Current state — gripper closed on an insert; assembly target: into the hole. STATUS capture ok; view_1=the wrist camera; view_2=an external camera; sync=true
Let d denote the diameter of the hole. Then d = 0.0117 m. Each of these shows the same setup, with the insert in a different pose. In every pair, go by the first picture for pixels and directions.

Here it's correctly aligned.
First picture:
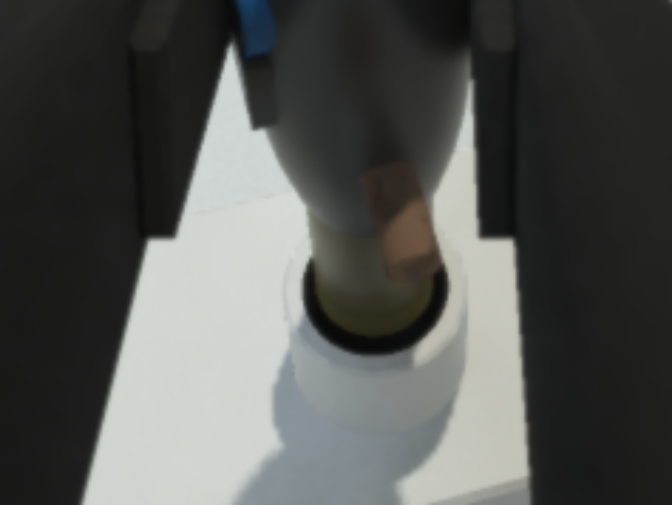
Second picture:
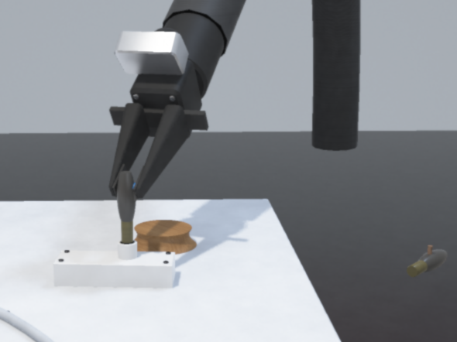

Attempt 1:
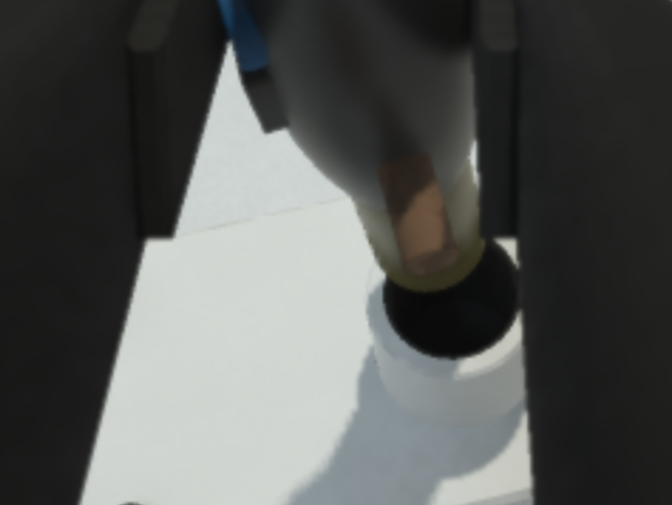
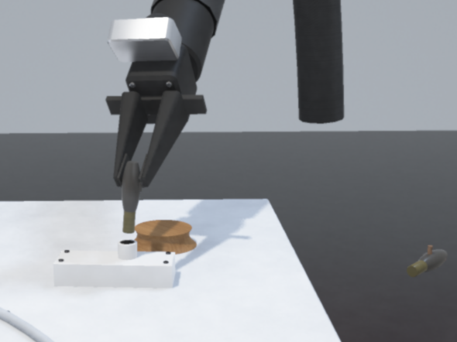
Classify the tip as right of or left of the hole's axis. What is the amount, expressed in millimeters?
left, 1.5 mm
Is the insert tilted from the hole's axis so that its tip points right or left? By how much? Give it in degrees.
right, 4 degrees
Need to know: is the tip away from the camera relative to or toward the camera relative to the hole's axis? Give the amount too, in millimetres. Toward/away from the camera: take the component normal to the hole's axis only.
away, 1.4 mm
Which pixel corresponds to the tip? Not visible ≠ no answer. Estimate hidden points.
(429, 237)
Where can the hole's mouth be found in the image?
(452, 291)
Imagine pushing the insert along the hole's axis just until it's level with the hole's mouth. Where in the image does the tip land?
(434, 279)
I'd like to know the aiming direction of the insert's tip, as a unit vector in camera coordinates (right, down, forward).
[0.11, 0.55, 0.83]

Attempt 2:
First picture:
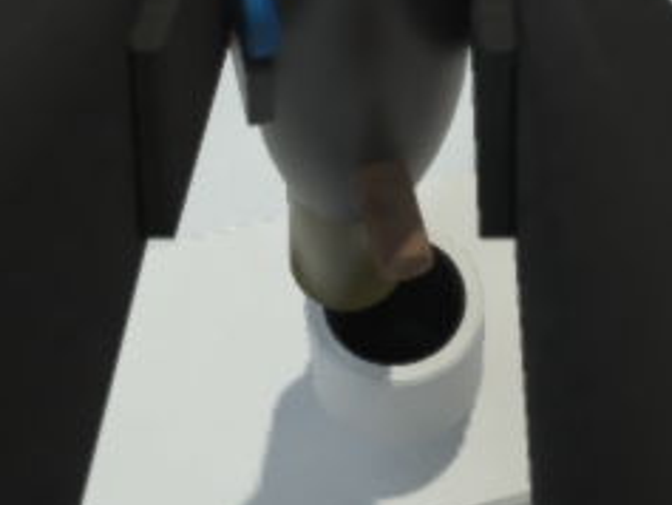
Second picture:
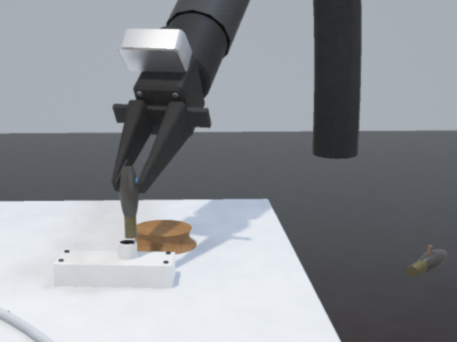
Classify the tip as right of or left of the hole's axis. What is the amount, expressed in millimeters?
left, 4.0 mm
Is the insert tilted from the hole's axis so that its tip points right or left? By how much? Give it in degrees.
left, 3 degrees
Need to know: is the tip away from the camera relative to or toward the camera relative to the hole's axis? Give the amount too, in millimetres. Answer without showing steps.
away, 1.9 mm
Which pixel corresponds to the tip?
(346, 256)
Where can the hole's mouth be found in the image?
(394, 298)
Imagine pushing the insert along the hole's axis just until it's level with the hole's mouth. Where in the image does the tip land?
(349, 282)
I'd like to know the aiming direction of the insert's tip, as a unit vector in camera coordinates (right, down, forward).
[-0.06, 0.58, 0.81]

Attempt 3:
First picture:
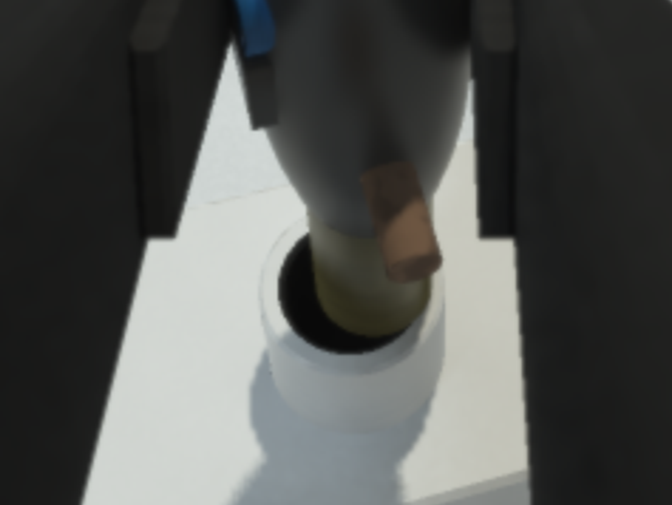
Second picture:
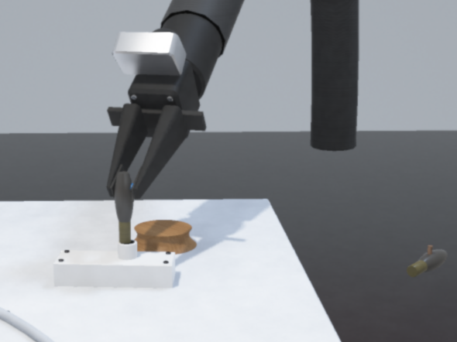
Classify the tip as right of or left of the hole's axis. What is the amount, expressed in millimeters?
right, 2.0 mm
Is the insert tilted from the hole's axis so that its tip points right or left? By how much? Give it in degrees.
0 degrees
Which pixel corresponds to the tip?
(375, 282)
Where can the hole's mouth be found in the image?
(351, 284)
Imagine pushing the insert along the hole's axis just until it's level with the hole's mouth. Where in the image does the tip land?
(375, 283)
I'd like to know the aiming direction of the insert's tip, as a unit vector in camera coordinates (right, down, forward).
[0.00, 0.63, 0.78]

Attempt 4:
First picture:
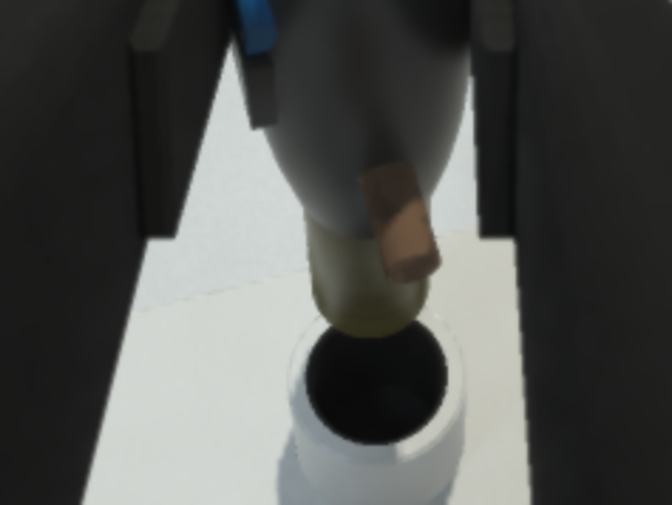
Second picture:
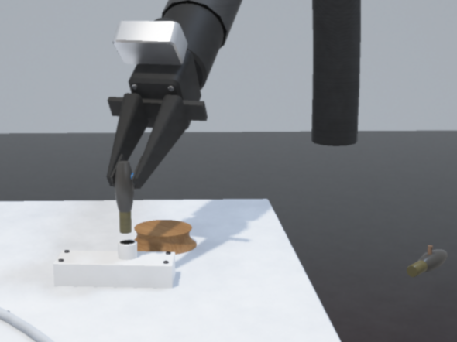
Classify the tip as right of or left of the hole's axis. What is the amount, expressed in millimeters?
0.0 mm
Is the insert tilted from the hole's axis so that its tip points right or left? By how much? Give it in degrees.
0 degrees
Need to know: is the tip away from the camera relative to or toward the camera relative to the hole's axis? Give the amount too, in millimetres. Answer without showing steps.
away, 3.9 mm
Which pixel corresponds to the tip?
(370, 285)
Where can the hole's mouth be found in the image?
(376, 375)
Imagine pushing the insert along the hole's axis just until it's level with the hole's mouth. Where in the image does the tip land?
(373, 334)
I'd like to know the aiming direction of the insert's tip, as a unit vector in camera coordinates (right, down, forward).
[-0.01, 0.63, 0.77]
